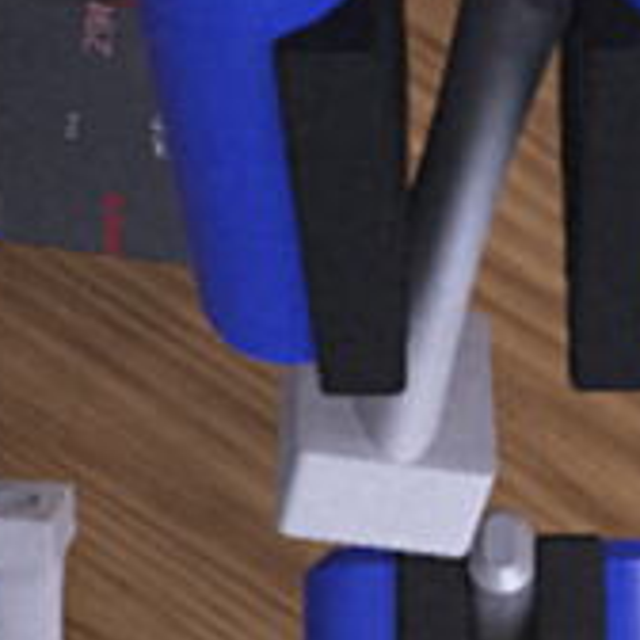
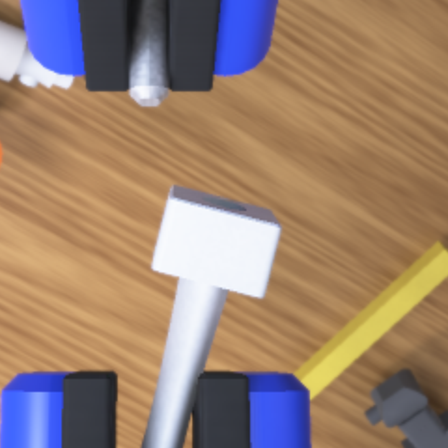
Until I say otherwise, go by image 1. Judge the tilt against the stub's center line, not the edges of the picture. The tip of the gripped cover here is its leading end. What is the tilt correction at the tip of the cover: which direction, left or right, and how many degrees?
Right, 15°
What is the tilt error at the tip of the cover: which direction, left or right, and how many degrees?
Left, 15°
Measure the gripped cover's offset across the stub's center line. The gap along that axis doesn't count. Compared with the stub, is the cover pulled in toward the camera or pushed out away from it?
Pushed out
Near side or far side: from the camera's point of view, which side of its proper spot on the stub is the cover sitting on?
Far side
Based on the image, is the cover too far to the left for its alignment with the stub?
Yes
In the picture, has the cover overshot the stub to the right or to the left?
It has overshot to the left.
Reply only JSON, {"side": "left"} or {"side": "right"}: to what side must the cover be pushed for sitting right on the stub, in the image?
{"side": "right"}
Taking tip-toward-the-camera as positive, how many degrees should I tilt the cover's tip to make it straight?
-14 degrees
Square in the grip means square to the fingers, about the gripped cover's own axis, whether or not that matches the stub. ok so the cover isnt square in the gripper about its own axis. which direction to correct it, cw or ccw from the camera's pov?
cw
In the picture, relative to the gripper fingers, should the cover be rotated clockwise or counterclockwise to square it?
It should be rotated clockwise.
